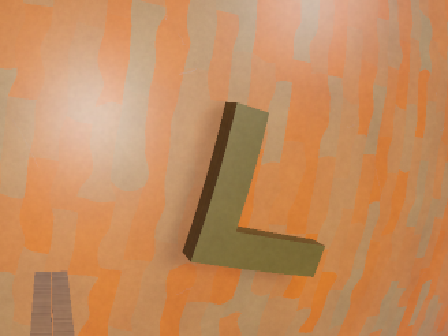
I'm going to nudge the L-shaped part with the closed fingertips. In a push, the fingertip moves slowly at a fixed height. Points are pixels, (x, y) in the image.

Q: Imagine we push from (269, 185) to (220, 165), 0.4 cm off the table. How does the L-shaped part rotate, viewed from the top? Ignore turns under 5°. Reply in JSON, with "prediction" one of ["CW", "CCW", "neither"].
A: {"prediction": "CCW"}
